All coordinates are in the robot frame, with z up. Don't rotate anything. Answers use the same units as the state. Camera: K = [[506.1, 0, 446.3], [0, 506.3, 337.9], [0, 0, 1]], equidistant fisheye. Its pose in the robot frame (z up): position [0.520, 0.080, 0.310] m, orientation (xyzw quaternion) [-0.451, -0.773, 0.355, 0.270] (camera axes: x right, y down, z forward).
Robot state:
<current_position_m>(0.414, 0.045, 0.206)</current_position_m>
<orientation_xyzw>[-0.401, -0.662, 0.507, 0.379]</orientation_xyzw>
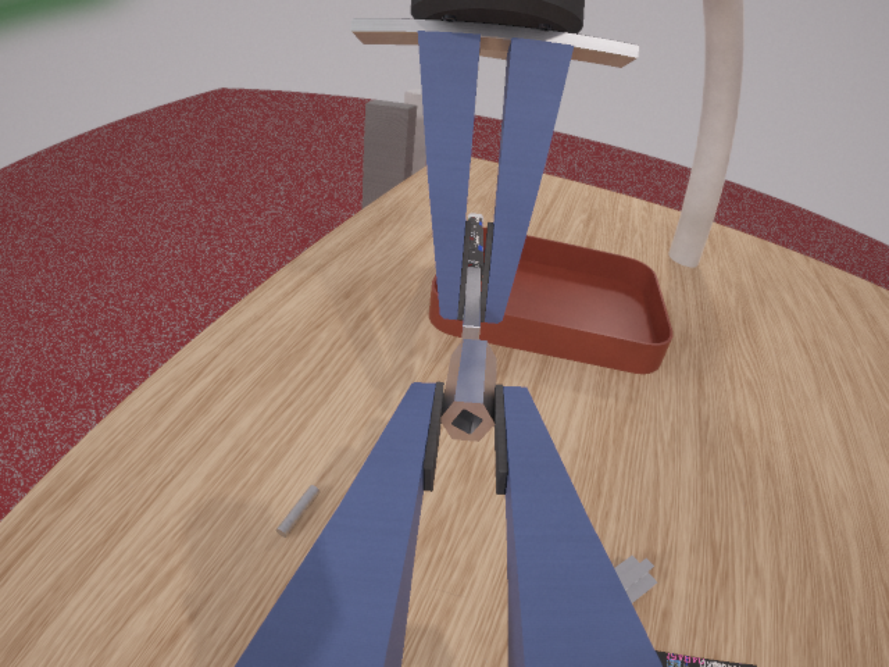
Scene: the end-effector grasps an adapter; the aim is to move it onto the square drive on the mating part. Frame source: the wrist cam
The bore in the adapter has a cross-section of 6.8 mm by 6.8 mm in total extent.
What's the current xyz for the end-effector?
(0.414, 0.045, 0.206)
